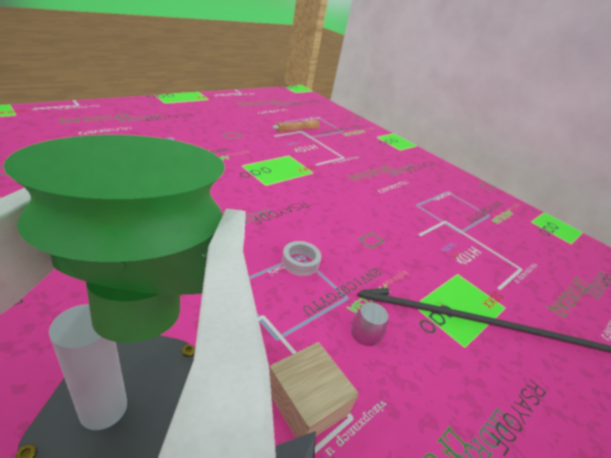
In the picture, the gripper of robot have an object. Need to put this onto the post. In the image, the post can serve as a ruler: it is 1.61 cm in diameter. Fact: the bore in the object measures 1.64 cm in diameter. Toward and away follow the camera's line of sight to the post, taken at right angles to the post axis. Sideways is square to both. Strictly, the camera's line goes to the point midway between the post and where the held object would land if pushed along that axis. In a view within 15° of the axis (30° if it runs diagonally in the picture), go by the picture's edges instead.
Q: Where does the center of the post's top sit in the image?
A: (81, 324)

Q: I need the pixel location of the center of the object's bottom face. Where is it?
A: (137, 314)

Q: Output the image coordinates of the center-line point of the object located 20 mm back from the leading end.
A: (133, 251)

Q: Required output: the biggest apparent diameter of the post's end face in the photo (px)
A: 64

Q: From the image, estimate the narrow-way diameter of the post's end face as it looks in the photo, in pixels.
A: 40

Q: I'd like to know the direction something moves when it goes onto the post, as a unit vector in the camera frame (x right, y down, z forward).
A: [-0.18, 0.79, 0.58]

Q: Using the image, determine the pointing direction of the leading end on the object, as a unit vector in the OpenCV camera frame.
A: [-0.14, 0.88, 0.45]

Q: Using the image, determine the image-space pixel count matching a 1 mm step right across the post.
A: 4.0

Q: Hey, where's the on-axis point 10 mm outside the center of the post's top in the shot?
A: (75, 302)

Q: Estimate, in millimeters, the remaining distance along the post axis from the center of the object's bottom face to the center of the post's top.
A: 13.3 mm

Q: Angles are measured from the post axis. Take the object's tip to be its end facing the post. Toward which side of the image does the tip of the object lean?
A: Left

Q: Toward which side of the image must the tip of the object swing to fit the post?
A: Right

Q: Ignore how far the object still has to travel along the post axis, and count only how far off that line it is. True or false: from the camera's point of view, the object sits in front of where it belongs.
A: True

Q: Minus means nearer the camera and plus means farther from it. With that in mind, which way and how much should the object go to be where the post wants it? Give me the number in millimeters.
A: +13.2 mm

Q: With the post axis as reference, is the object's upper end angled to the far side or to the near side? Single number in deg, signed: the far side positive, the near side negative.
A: 9

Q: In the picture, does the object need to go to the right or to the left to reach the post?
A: It needs to go to the left.

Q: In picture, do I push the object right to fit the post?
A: No
